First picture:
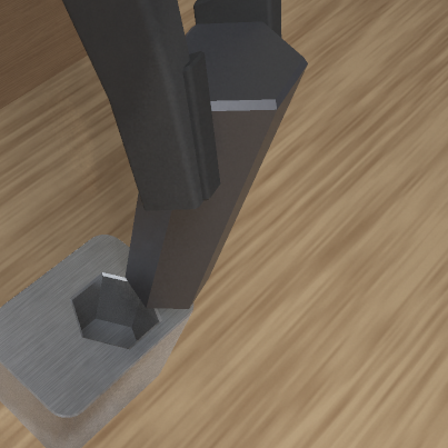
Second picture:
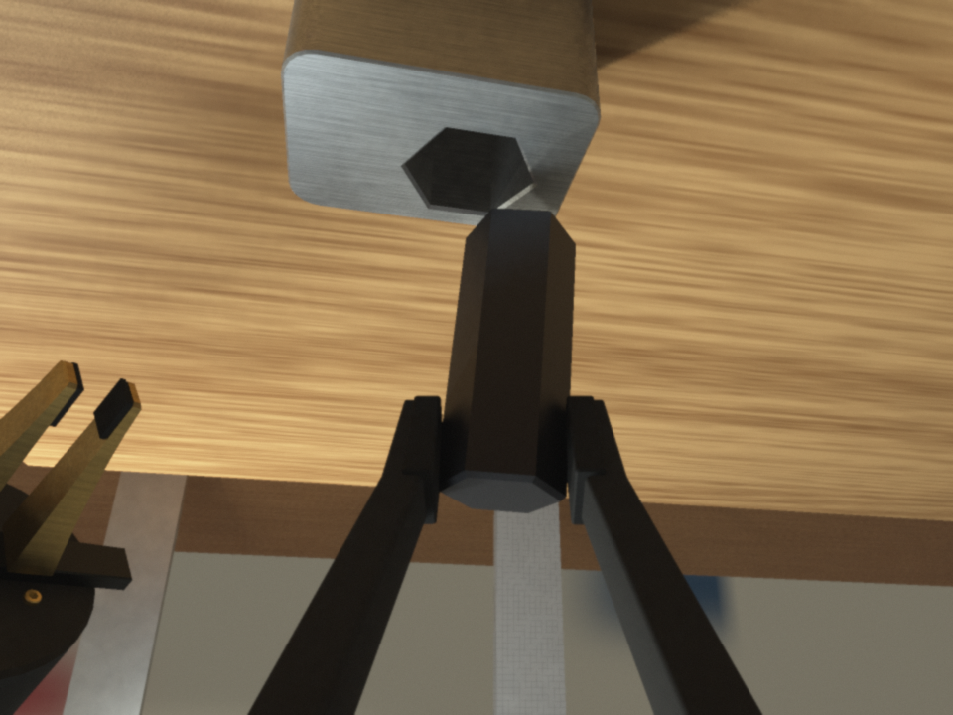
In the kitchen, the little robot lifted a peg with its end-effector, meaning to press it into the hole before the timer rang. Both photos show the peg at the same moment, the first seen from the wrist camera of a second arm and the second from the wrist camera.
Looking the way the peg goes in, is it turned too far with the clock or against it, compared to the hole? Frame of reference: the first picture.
Against it
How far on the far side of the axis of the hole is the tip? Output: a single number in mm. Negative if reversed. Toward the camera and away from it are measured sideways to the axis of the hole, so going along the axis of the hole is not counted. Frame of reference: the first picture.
10.2
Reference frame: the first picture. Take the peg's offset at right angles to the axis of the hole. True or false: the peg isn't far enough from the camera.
False
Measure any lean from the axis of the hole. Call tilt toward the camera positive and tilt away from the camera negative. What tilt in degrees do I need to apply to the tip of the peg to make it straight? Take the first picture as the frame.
+4°
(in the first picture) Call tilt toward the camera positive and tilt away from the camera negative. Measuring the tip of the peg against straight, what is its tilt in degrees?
-4°
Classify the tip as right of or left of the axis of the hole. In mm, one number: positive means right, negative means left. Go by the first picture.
15.2
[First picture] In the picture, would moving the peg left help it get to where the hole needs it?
Yes
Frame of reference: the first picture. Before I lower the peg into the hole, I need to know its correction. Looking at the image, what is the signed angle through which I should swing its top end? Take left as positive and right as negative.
-3°
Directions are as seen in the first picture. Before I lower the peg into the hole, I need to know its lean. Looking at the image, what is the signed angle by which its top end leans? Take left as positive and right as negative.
3°
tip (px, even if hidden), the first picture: (165, 279)
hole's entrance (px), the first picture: (115, 309)
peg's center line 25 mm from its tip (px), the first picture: (180, 231)
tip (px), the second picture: (520, 237)
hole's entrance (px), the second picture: (470, 175)
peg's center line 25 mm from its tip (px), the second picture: (514, 314)
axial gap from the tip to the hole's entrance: 11.8 mm
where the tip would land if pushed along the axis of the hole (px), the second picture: (520, 203)
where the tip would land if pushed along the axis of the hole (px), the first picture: (158, 299)
